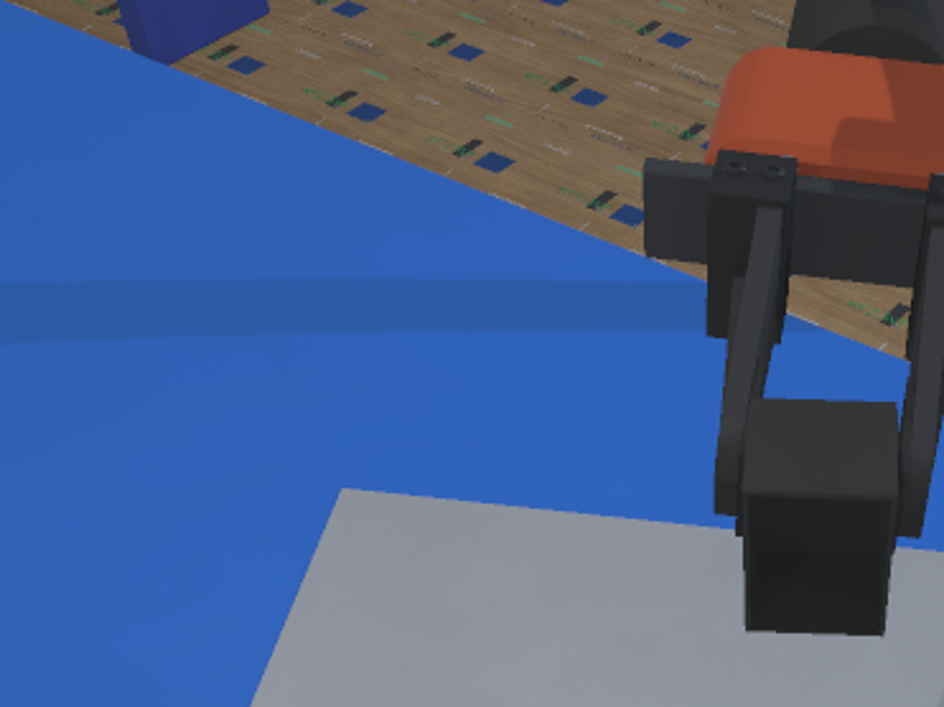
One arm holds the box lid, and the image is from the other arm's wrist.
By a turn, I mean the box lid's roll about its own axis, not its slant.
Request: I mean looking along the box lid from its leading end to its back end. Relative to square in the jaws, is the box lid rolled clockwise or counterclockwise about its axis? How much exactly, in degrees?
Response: 3° counterclockwise
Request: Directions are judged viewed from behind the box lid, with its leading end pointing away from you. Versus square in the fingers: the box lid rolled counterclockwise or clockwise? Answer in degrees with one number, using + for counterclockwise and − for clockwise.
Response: -3
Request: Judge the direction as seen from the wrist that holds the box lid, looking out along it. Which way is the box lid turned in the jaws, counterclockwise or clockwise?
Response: clockwise
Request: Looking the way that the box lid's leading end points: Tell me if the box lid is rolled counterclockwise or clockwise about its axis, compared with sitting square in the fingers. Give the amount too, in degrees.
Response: 3° clockwise
